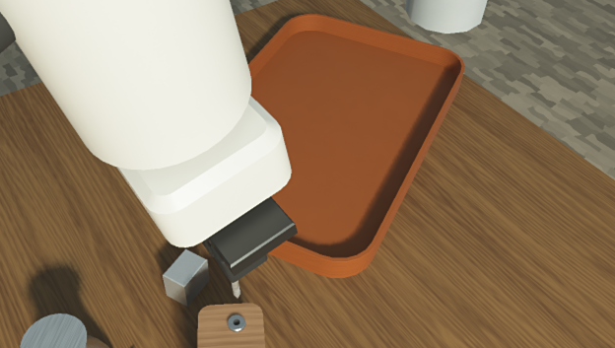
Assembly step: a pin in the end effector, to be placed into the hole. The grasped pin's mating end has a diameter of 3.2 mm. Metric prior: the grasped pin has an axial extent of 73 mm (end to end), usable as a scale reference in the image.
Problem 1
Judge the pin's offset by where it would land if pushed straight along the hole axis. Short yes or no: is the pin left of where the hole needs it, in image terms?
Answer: No
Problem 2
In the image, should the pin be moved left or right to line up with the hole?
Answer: Left
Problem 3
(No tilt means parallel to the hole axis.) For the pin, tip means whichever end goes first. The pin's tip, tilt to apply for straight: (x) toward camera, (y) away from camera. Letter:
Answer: x
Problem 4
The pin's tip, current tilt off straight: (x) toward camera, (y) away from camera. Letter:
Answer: y
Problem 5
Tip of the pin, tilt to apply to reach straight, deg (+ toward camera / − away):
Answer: 8°
